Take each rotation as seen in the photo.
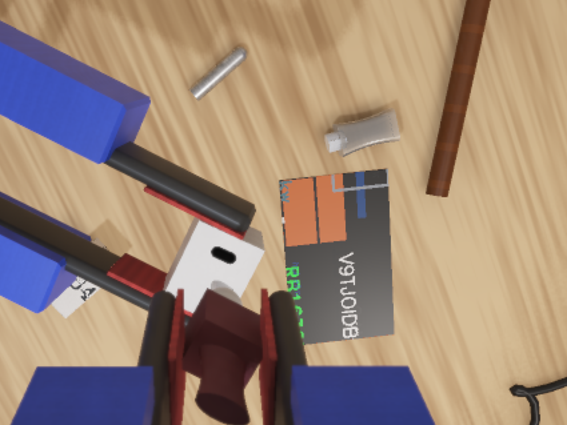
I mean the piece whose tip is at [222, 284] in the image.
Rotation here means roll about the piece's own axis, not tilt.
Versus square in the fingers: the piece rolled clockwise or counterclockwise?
clockwise
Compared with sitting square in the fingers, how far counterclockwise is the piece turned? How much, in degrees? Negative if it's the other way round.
-28.3
